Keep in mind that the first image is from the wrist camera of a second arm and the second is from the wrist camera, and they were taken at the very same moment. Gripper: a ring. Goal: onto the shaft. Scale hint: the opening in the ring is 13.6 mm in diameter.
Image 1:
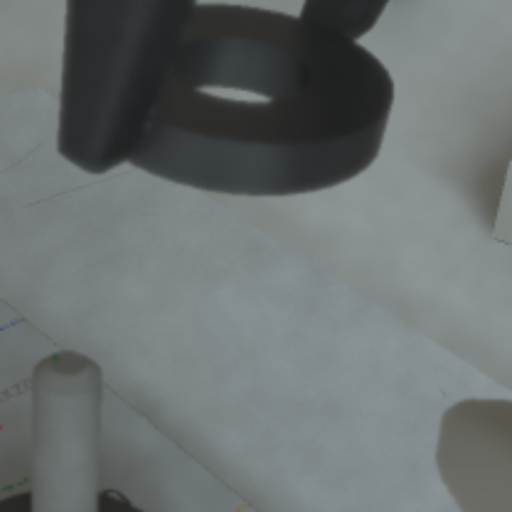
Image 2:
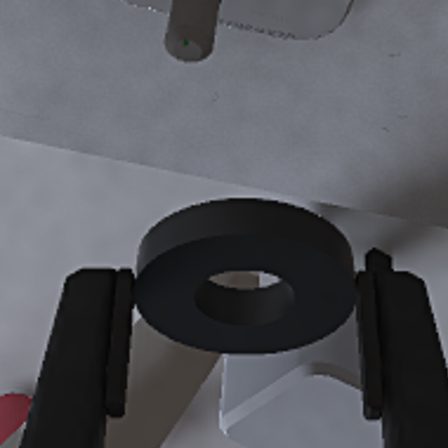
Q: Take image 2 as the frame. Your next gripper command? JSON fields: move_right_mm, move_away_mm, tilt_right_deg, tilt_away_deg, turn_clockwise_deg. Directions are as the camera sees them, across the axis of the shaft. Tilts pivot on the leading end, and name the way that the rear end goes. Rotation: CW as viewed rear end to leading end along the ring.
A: {"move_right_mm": -12.2, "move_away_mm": -9.8, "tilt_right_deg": -4, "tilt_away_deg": -3, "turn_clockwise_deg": 0}
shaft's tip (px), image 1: (67, 362)
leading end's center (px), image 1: (229, 119)
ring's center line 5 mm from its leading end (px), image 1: (238, 73)
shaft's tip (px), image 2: (187, 51)
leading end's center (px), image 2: (245, 261)
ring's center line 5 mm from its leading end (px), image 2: (244, 295)
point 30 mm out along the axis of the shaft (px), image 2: (161, 203)
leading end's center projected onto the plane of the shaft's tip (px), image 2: (257, 104)
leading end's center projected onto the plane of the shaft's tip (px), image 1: (206, 357)
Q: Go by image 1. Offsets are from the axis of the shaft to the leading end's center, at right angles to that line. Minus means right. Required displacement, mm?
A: 15 mm
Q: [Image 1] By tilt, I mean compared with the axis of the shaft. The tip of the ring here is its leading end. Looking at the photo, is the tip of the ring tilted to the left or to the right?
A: To the left.
